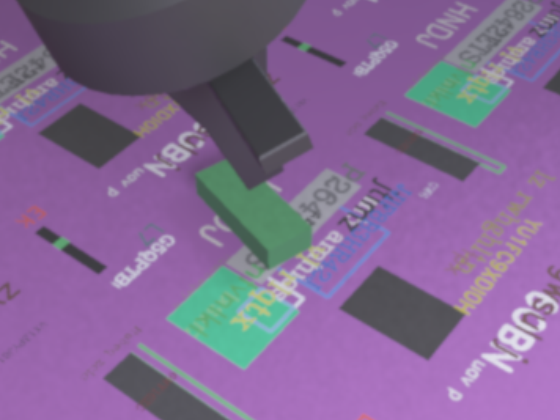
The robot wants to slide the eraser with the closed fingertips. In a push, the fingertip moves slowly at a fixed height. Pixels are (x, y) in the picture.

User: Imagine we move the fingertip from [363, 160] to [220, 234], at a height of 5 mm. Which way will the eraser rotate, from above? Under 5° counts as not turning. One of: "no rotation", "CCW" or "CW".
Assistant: CW
